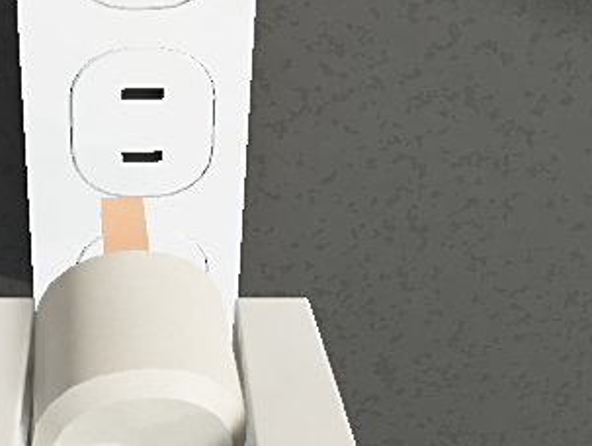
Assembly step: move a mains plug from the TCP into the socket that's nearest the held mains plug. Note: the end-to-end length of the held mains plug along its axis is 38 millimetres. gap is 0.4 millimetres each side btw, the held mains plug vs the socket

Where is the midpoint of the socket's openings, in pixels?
(142, 125)

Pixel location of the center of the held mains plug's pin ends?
(121, 232)

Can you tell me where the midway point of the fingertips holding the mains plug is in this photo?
(134, 324)

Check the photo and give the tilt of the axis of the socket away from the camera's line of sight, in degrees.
35°

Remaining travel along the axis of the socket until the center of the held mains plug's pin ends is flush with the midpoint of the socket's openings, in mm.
22 mm

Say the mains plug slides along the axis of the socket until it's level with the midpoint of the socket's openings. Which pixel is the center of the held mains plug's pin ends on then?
(119, 146)

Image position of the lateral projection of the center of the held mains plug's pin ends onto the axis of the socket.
(147, 210)

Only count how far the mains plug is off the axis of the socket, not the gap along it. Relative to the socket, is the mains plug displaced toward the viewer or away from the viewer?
Away from the viewer

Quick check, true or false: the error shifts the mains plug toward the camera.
False

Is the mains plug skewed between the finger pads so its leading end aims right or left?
Left

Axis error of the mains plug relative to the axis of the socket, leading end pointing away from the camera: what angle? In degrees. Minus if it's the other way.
-1

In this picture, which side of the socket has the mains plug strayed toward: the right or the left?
It has strayed toward the left.

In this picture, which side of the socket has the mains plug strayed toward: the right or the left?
It has strayed toward the left.

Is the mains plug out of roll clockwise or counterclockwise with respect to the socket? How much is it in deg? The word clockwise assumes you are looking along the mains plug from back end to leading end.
0°

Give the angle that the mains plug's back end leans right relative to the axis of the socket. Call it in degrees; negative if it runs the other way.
3

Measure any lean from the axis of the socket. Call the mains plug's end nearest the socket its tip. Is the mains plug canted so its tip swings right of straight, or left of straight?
Left
